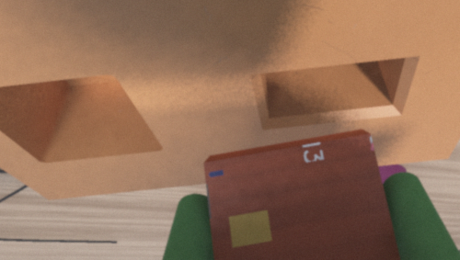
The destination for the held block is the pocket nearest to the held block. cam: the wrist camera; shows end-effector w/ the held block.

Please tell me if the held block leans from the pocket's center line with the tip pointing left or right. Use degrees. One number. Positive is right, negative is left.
-2
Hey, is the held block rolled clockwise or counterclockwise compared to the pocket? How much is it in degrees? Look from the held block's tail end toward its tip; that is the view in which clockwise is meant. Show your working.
Across its tip, its midline runs from (217, 154) to (354, 130)
Matched to the pocket, that would run from (217, 154) to (354, 130)
So it's rolled about 0°
Final answer: 0 degrees
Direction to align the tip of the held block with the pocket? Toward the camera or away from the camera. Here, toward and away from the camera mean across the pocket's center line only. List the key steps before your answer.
Tip at (286, 142), pocket at (333, 96)
Gap along the axis ≈ 14.4 mm
Pushed straight in, it lands at (279, 81)
Its miss has a component of 23.1 px toward the camera
Scale that way ≈ 2.57 px/mm
Offset = 23.1 / 2.57 = 9.0 mm
Final answer: away
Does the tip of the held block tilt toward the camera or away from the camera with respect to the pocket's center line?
toward
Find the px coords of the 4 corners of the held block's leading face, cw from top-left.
(209, 155), (362, 128), (348, 131), (223, 153)
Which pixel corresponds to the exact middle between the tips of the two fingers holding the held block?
(299, 209)
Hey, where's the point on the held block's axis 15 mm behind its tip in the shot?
(301, 228)
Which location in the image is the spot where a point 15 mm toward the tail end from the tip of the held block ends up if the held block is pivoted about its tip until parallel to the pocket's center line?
(294, 227)
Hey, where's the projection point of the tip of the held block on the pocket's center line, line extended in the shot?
(345, 155)
